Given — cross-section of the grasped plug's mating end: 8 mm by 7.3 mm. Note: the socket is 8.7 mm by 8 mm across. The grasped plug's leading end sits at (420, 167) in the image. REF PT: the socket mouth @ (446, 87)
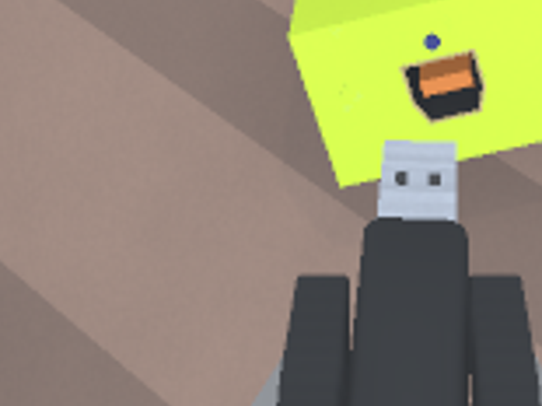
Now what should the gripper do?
Tilt the grasped plug's tail end 2 degrees to the right, pivoting on its tip. Roll it 16 degrees anticlockwise, as seen from its tail end. Move the grasped plug 3 mm to the right and 1 mm nearer to the camera. Then guide it straight in.
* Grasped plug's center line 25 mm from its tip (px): (409, 380)
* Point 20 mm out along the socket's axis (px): (451, 216)
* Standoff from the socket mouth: 12 mm
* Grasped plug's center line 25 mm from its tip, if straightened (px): (419, 378)
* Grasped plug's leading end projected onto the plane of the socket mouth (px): (420, 93)
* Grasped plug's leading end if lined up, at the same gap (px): (449, 161)
